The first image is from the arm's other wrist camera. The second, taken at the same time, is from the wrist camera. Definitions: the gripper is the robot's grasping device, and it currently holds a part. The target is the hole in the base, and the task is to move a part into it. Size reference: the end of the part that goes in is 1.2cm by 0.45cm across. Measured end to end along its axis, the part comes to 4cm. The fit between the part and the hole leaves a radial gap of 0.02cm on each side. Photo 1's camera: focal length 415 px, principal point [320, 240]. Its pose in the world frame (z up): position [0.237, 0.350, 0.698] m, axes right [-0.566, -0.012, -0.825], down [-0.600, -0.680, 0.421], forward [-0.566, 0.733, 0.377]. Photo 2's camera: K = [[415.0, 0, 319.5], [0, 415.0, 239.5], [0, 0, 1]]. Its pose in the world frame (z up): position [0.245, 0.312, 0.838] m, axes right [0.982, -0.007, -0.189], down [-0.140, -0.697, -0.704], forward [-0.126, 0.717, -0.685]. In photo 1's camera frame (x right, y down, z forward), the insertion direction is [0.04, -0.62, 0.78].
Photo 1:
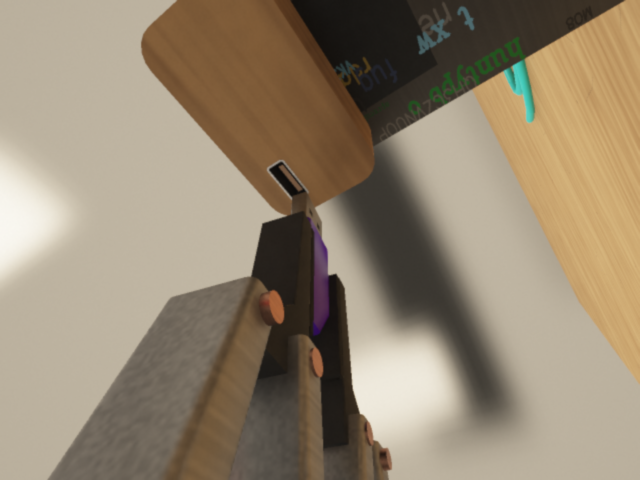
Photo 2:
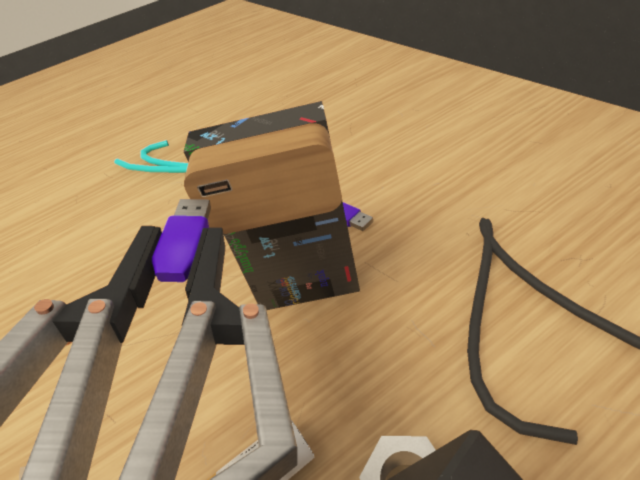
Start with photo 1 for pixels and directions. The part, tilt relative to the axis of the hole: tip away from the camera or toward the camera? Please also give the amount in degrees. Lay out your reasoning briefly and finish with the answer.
Tip at [307, 209]
10 mm back along its center line: [306, 232]
If it were straight, that would be at [305, 229]
The difference has a component of 2.2 px away from the camera
At about 2.95 px/mm, that's 2.2 / 2.95 = 0.7 mm
Its back end leans asin(0.7 / 10) = 4° that way, so its tip points toward the camera
So: Toward, 4°
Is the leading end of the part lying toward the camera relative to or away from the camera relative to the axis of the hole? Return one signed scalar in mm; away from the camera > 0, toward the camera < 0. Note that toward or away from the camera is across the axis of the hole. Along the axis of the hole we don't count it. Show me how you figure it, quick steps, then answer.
Photo 1: tip at [307, 209], hole at [288, 181]
Photo 2: tip at [195, 203], hole at [215, 188]
Let g be the gap along the axis, d the offset away from photo 1's camera, and s the offset to the right in photo 1
s ≈ 6.7 mm
In photo 1 it looks 6.7 mm out along the axis: 0.52 g + 0.86 d - 0.05 s = 6.7
In photo 2 it looks 7.2 mm out along the axis: 0.59 g - 0.23 d + 0.77 s = 7.2
Solving: g = 5.4 mm, d = 4.9 mm
So: 4.9
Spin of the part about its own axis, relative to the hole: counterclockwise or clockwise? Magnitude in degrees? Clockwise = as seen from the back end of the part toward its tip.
Clockwise, 13°
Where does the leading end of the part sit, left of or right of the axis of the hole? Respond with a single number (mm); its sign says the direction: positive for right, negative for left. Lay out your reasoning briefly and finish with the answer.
Tip at [307, 209], hole at [288, 181]
Gap along the axis ≈ 5.4 mm
Pushed straight in, it lands at [308, 198]
Its miss has a component of 22.9 px right
Scale that way ≈ 3.41 px/mm
Offset = 22.9 / 3.41 = 6.7 mm
So: 6.7
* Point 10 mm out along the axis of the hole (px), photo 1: [284, 200]
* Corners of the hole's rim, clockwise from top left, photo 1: [267, 169], [281, 160], [307, 192], [294, 200]
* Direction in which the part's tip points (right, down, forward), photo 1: [0.00, -0.68, 0.73]
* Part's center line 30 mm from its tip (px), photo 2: [177, 256]
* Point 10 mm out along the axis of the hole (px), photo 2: [212, 203]
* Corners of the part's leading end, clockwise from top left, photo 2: [179, 198], [209, 199], [211, 208], [181, 207]
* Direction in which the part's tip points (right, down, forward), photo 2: [-0.01, -0.69, 0.73]
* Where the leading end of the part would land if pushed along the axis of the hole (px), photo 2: [197, 195]
